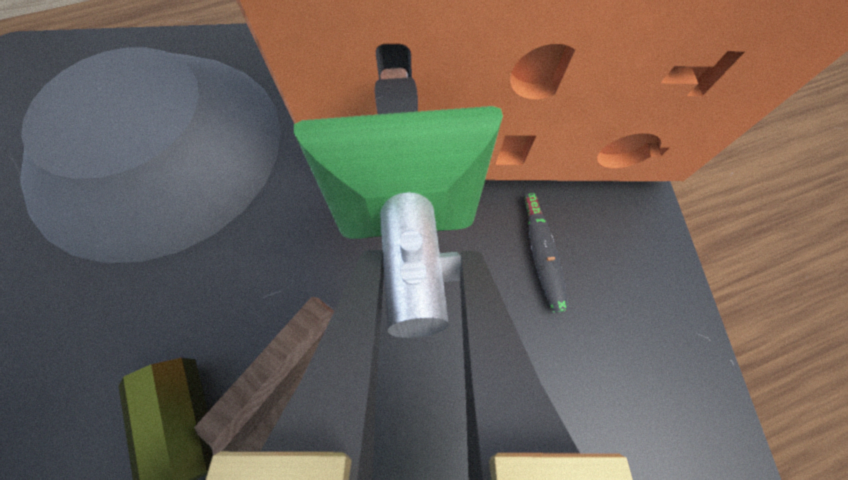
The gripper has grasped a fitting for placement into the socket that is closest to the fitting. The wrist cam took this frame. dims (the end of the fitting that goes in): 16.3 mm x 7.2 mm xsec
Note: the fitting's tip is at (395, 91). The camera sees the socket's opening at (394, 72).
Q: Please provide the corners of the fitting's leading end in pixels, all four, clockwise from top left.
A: (380, 69), (406, 67), (408, 110), (385, 112)
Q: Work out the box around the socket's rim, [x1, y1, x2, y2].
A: [377, 46, 409, 94]
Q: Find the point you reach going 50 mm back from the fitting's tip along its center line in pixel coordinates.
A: (410, 252)
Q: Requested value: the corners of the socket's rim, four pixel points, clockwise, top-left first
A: (377, 46), (407, 46), (409, 94), (383, 94)
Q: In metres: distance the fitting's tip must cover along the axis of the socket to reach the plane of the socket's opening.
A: 0.0073 m
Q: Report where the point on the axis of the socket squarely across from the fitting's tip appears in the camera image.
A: (393, 91)
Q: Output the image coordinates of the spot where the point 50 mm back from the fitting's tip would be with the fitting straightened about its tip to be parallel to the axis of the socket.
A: (387, 256)
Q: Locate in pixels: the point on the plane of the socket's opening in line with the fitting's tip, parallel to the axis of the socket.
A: (396, 72)
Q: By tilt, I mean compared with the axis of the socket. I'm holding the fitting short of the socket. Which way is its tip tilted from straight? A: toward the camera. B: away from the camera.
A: B
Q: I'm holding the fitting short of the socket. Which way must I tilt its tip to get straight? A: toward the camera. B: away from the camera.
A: A
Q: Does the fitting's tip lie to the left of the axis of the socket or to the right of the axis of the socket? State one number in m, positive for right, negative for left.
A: 0.0004
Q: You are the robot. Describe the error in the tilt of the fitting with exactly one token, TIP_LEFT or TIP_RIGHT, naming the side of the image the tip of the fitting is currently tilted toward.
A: TIP_LEFT
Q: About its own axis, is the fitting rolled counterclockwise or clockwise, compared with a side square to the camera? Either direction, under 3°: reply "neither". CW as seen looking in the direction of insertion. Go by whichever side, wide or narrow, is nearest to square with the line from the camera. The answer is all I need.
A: neither
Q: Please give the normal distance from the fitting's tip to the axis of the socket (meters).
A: 0.0004 m
